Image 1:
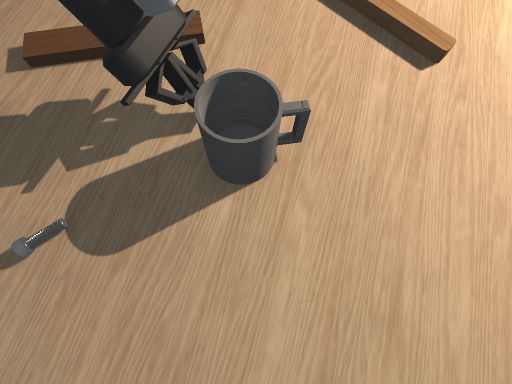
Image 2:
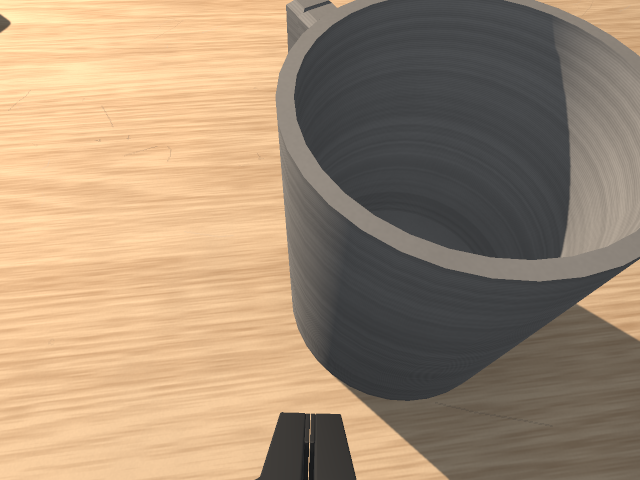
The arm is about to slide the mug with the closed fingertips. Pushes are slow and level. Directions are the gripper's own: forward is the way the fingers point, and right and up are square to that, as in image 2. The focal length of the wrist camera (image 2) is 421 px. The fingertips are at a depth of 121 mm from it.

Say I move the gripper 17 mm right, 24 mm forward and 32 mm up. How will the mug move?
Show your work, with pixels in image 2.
The push goes from [309, 447] to [365, 316].
In image 2, it goes mostly up.
The center of mass is at [405, 224]. Projected to the push's height, it's at [390, 264].
The push's line passes through the center of mass.
Pushing up, through the center of mass, slides it with almost no turn.
Answer: It slides along with almost no turn.

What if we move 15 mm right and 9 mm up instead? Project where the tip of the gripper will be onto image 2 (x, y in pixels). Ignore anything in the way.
[361, 420]

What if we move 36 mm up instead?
[313, 324]
